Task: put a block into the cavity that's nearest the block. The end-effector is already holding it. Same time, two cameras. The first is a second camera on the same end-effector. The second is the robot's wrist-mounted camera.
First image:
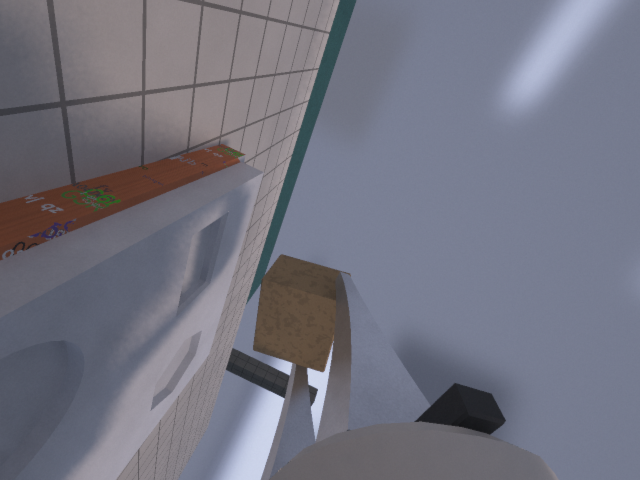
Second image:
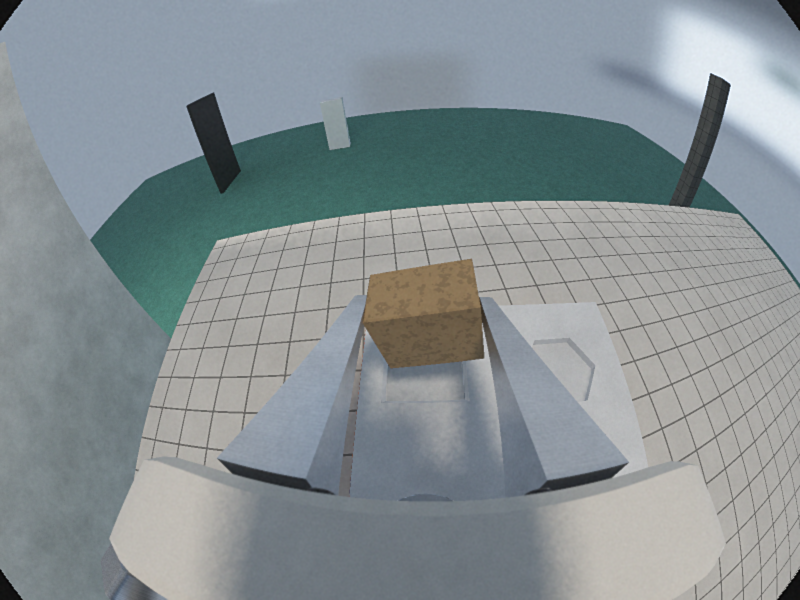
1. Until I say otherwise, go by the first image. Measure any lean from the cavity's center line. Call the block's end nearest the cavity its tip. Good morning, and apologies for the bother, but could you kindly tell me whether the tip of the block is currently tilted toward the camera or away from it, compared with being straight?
Away

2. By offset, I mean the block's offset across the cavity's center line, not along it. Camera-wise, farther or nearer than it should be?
Farther

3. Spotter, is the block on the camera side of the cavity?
No

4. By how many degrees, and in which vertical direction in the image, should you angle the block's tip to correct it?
8° up

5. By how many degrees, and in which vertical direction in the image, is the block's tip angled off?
8° down

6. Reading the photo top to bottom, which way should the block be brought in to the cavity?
Toward the top

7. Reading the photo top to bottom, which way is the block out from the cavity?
Toward the bottom
